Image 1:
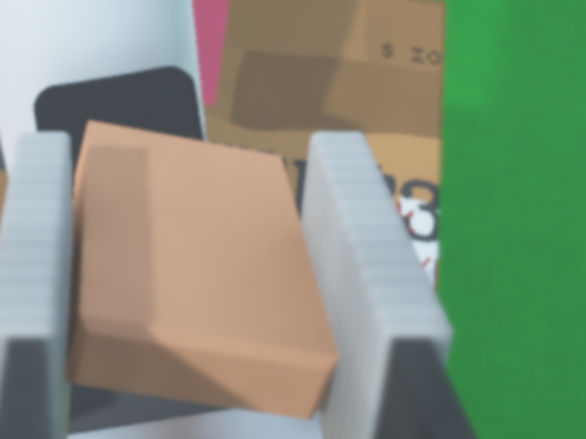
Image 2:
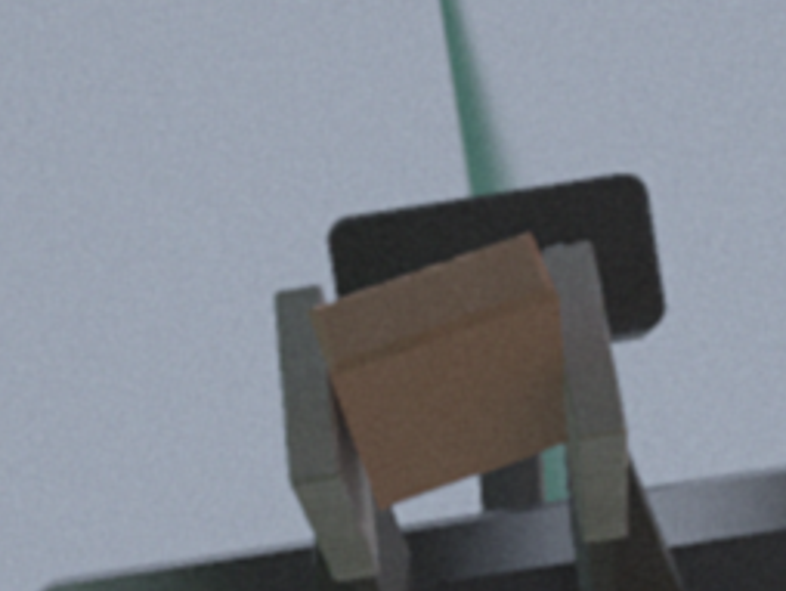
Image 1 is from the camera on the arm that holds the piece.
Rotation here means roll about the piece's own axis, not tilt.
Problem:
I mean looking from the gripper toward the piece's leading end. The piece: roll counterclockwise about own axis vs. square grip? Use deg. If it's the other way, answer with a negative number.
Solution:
-12.2
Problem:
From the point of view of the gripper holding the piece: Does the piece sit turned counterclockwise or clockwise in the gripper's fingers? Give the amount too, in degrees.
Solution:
12.2 deg clockwise
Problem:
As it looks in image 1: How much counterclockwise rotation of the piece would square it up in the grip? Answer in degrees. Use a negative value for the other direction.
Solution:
12.2
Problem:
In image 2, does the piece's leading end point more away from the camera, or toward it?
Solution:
Toward
